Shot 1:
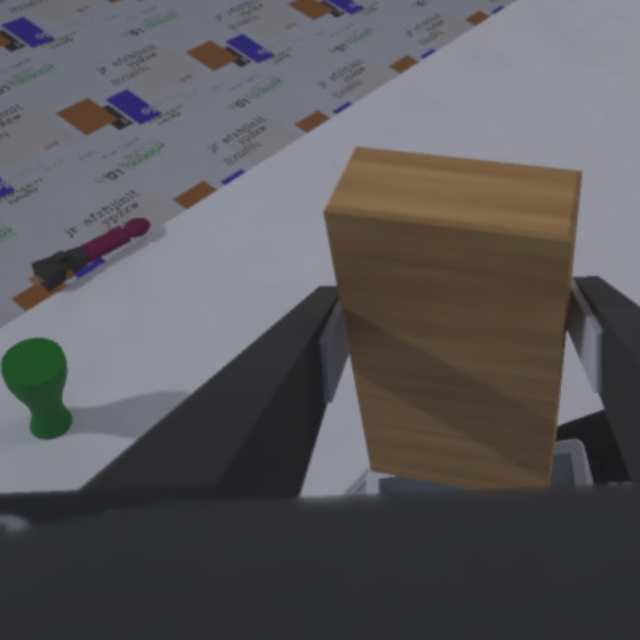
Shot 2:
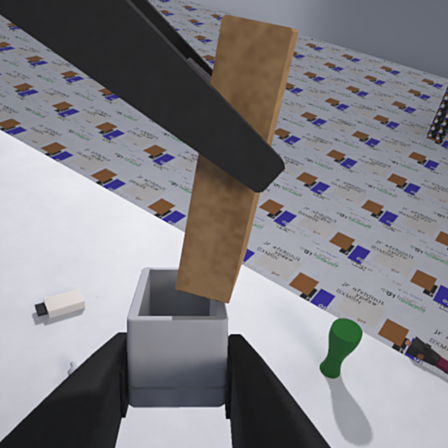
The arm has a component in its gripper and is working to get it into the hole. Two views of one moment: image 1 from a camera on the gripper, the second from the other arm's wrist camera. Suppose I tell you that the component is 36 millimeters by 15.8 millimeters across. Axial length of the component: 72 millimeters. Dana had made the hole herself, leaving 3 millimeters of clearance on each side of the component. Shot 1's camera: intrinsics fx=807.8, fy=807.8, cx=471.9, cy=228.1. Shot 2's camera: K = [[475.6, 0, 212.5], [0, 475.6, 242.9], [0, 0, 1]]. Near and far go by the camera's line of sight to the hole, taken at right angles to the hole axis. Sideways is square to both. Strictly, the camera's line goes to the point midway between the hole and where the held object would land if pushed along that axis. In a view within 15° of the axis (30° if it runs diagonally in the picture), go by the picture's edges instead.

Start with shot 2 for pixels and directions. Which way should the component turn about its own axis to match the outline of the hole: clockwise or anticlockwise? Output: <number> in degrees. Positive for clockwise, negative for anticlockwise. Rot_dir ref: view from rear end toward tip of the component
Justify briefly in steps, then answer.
Across its tip, its midline runs from (191,263) to (236,275)
Matched to the hole, that would run from (191,266) to (236,272)
So it's rolled about 13° clockwise
Final answer: -13

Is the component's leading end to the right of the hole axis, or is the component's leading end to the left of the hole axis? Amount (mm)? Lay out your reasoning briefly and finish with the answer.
Tip at (213,269), hole at (179,289)
Gap along the axis ≈ 6.6 mm
Pushed straight in, it lands at (213,289)
Its miss has a component of 34.2 px to the right
Scale that way ≈ 3.15 px/mm
Offset = 34.2 / 3.15 = 10.9 mm
Final answer: right, 10.9 mm

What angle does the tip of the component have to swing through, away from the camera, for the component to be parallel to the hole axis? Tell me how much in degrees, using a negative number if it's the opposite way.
-12

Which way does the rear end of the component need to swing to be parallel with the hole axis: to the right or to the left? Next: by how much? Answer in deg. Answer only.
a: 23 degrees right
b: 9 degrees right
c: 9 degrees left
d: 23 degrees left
c

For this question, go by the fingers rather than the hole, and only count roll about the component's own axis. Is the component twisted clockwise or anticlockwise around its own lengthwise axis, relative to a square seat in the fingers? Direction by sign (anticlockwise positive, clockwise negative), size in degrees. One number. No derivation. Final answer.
-13

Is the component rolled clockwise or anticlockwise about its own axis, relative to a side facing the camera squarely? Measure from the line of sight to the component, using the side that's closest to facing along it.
clockwise

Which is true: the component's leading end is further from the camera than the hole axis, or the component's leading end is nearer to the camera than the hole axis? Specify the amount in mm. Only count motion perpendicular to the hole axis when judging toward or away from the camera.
further, 0.5 mm
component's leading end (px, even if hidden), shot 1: (465,453)
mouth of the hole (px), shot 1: (476,516)
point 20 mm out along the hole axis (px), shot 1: (454,481)
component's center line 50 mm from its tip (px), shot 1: (459,288)
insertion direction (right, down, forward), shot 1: [0.21, 0.61, 0.77]
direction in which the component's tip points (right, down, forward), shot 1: [0.01, 0.74, 0.68]
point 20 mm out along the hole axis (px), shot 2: (179,228)
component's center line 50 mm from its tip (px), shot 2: (247,110)
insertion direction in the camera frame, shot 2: [-0.02, 0.97, 0.25]
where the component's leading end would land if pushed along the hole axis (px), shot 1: (472,466)

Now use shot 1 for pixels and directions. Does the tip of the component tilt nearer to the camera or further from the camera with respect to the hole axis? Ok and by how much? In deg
nearer, 3 degrees

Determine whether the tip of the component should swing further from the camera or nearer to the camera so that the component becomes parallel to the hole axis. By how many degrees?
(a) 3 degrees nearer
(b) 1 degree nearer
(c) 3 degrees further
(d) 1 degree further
c
